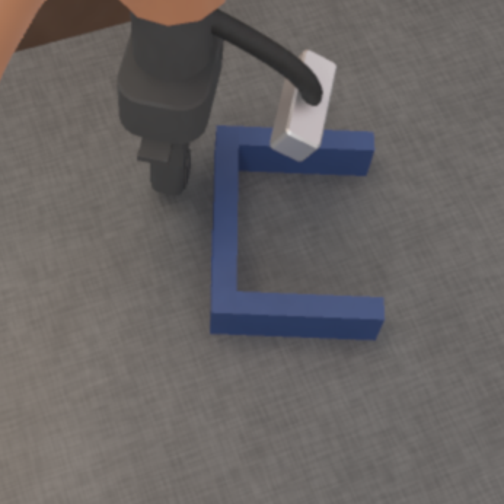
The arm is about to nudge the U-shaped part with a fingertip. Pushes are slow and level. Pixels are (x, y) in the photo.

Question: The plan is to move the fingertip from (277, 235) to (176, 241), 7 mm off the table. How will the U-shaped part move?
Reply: It slides along with almost no turn.

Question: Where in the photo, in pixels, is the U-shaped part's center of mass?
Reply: (270, 229)

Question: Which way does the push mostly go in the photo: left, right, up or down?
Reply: left
